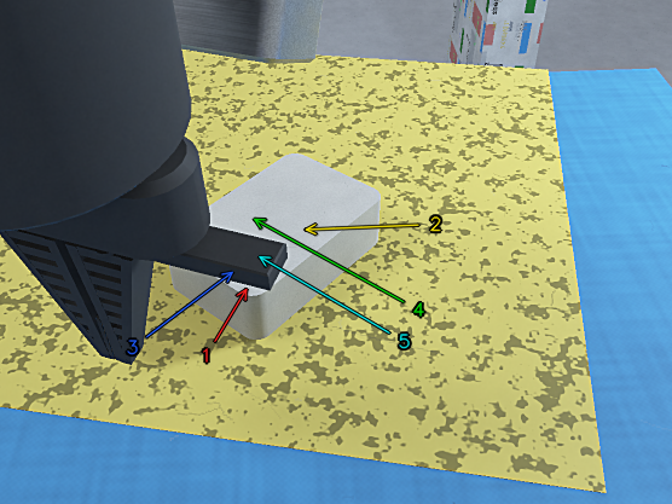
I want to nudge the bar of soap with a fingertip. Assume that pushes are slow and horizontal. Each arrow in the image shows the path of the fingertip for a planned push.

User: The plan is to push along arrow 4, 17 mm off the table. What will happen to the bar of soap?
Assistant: It slides along with almost no turn.
